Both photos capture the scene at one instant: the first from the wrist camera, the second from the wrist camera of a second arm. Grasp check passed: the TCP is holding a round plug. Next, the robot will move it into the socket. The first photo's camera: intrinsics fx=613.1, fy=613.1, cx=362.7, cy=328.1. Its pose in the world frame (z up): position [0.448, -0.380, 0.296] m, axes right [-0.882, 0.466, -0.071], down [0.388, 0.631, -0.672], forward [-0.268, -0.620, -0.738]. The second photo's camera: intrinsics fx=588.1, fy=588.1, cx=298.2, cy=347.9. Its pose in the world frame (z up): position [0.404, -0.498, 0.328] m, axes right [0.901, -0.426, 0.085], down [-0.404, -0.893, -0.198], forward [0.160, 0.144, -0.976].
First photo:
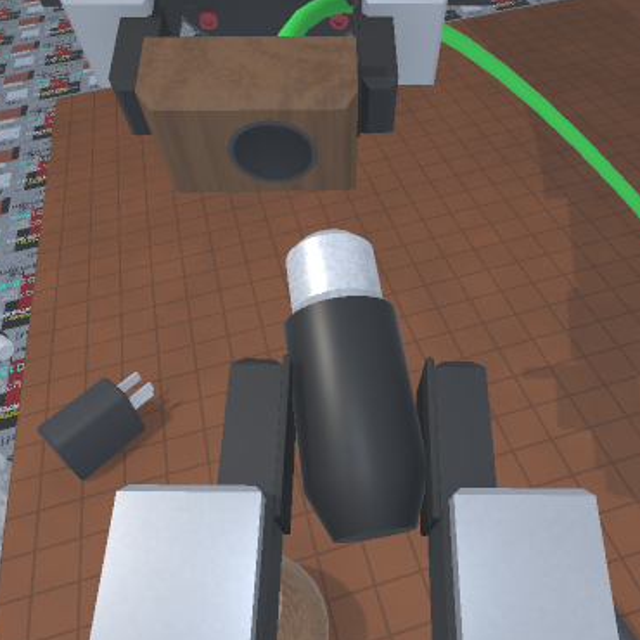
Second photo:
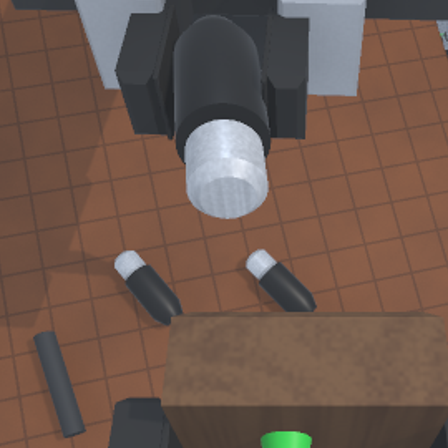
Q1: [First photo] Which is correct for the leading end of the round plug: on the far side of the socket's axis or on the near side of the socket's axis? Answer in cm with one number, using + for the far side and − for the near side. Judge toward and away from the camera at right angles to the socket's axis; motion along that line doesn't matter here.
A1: -0.76
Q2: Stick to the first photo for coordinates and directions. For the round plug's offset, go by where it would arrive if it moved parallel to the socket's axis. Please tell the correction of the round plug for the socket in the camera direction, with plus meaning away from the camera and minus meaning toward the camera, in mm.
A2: +7.6 mm
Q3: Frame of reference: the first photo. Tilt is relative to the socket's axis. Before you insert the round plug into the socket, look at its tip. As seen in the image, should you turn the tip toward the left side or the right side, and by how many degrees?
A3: The right side, 7 degrees
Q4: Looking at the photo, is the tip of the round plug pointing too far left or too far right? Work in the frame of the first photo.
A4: It's pointing too far left.
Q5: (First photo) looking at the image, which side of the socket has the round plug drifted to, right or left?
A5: right
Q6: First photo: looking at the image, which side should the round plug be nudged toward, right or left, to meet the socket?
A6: left
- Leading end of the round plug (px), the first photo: [328, 246]
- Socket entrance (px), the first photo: [273, 153]
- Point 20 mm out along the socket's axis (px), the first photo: [270, 239]
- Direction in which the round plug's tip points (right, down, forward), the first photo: [-0.16, -0.90, 0.39]
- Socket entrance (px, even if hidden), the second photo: [287, 347]
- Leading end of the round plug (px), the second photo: [228, 198]
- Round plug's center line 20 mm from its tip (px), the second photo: [221, 123]
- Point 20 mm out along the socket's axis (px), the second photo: [288, 250]
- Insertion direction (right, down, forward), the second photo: [0.00, 0.88, -0.47]
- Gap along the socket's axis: 2.62 cm
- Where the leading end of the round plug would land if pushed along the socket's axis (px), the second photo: [219, 326]
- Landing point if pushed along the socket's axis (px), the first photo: [326, 127]
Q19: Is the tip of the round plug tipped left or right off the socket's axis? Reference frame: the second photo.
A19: Right
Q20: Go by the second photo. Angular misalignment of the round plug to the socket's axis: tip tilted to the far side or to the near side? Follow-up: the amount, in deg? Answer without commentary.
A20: 3° to the near side
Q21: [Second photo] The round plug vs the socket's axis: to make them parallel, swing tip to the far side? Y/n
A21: Yes
